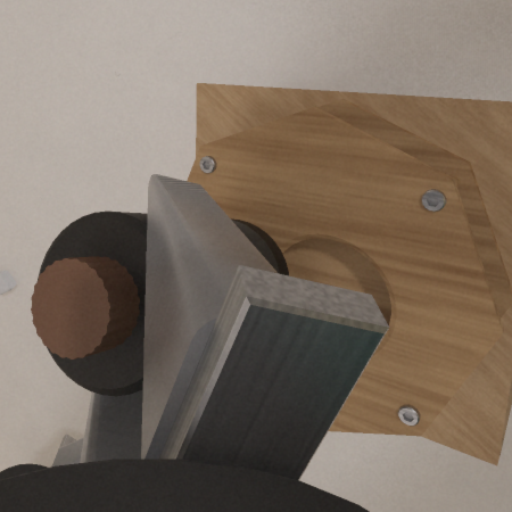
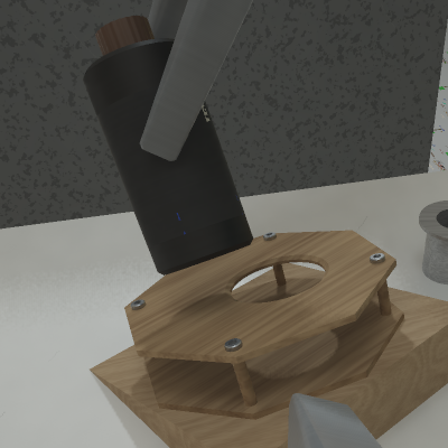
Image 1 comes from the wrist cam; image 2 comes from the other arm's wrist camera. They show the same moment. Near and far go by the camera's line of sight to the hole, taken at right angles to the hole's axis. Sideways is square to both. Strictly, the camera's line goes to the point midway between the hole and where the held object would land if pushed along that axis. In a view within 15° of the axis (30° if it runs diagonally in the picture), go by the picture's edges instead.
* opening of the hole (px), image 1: (325, 298)
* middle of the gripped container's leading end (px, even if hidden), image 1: (232, 279)
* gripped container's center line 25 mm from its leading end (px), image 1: (202, 284)
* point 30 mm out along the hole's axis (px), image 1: (290, 333)
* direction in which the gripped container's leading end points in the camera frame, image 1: [0.50, 0.10, 0.86]
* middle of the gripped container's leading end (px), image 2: (207, 259)
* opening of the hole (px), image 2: (276, 277)
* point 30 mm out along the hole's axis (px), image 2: (260, 213)
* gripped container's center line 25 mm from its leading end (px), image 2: (185, 201)
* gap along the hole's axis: 19.4 mm
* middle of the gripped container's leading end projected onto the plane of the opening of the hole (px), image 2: (220, 300)
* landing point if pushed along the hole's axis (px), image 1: (257, 261)

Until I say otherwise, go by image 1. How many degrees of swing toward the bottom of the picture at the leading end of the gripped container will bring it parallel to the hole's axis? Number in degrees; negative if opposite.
-7

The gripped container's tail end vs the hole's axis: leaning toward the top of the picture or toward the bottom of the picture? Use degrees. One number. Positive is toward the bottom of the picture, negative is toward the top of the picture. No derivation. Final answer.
-7

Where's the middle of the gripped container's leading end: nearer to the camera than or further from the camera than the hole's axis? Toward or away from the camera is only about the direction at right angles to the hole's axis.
further

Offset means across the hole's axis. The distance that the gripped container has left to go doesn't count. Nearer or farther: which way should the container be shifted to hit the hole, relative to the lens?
Nearer

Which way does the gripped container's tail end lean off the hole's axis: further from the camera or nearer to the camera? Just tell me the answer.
nearer

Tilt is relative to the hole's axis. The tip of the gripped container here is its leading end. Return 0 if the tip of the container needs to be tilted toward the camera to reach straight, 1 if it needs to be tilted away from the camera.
0
